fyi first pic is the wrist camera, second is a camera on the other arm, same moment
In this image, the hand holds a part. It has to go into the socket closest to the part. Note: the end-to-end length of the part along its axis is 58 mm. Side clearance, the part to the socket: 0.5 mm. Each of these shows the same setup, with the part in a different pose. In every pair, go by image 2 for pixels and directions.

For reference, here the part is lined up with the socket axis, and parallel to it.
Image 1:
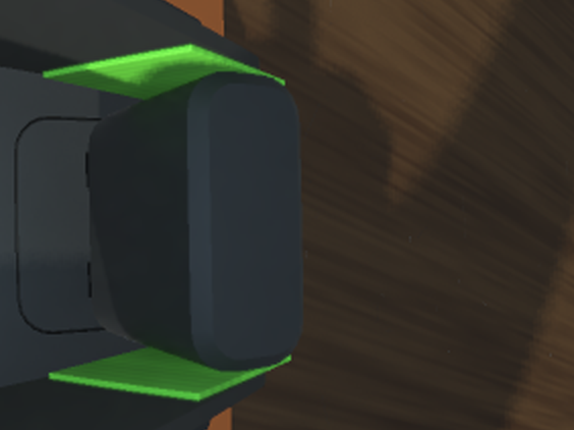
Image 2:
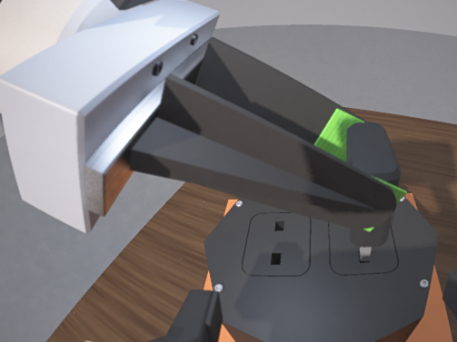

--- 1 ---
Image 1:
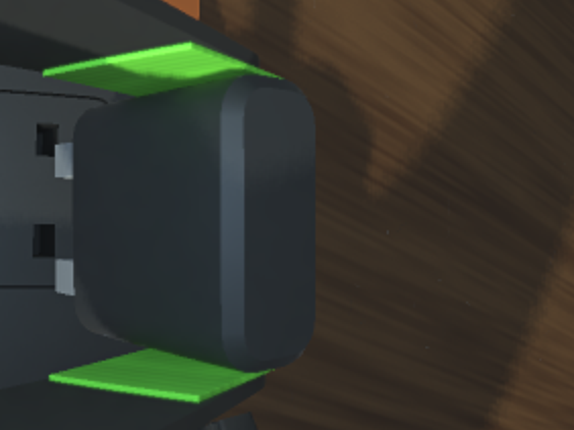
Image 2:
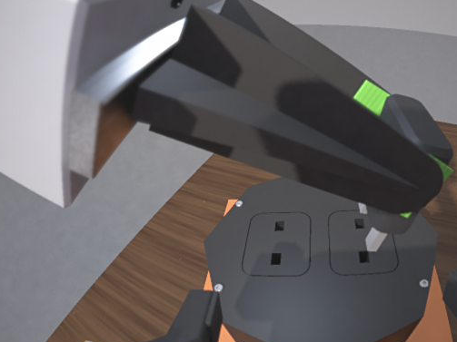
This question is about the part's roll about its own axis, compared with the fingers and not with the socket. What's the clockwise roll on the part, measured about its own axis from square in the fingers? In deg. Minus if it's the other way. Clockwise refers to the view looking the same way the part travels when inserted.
0
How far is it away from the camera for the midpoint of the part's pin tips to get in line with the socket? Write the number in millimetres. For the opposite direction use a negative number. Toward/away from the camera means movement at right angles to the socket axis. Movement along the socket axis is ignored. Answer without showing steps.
6.1
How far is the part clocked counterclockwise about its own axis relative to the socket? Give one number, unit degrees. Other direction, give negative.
2
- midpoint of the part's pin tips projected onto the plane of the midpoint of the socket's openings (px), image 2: (363, 249)

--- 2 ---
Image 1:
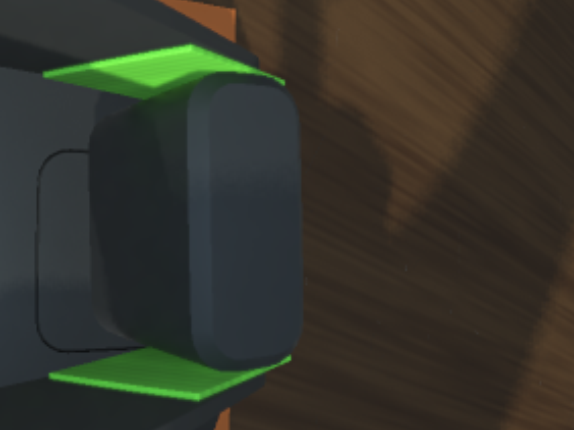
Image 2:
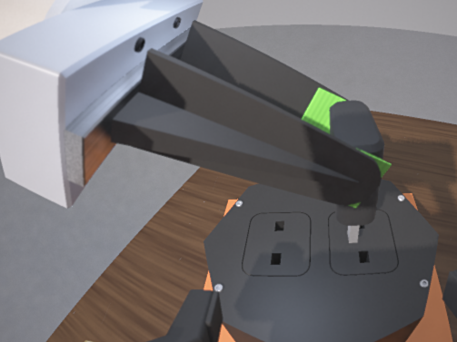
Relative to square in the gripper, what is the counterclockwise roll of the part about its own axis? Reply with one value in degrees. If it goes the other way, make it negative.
0
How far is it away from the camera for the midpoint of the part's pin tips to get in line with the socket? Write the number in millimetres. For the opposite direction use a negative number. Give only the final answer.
-4.5
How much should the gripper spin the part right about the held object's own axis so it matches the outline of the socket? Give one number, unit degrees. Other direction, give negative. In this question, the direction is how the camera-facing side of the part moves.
-2
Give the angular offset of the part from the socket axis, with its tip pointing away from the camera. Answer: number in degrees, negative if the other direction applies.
0
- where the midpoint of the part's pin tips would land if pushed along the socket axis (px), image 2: (348, 231)

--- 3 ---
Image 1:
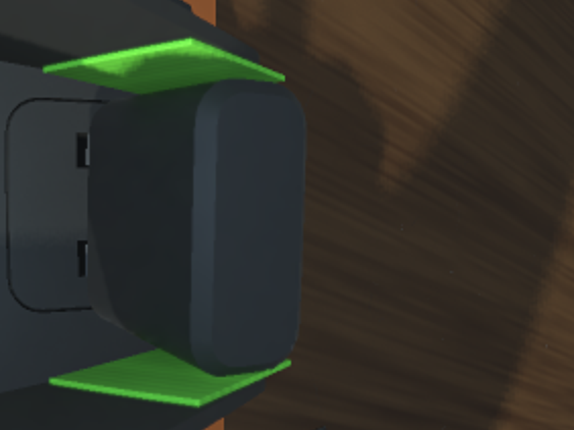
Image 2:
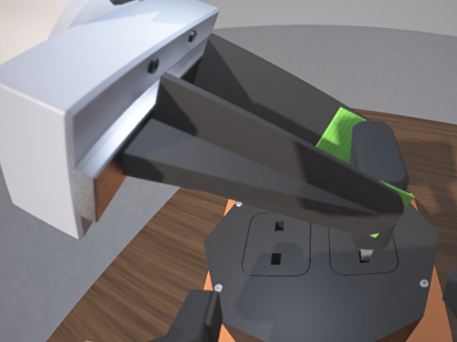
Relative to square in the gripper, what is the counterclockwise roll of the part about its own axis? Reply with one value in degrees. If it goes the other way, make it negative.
0
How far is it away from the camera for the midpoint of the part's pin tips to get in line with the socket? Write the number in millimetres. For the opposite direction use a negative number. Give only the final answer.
0.1
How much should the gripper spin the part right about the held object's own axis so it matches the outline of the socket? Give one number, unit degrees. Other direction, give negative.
0
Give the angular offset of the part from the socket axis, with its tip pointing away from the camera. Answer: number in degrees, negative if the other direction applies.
5
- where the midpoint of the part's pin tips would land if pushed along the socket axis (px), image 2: (362, 239)

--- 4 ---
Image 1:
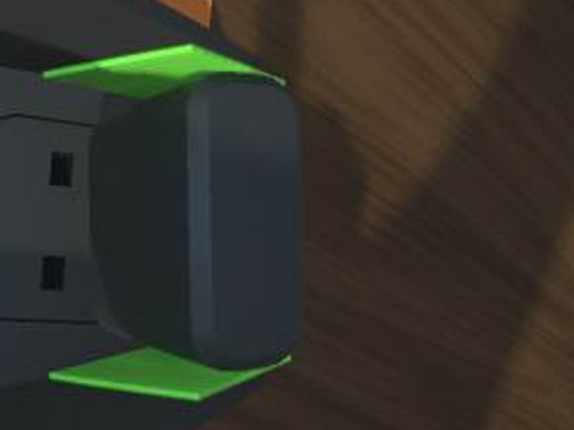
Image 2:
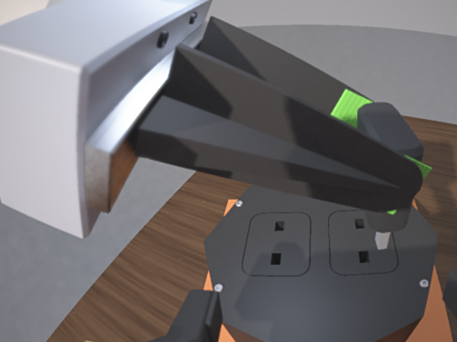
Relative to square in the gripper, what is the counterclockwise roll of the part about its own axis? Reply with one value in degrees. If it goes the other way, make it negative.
0
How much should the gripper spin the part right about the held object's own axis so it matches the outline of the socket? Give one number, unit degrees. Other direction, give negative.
-6
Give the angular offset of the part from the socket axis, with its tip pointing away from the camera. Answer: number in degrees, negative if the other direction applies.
0
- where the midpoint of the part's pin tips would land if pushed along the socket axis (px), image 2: (372, 239)
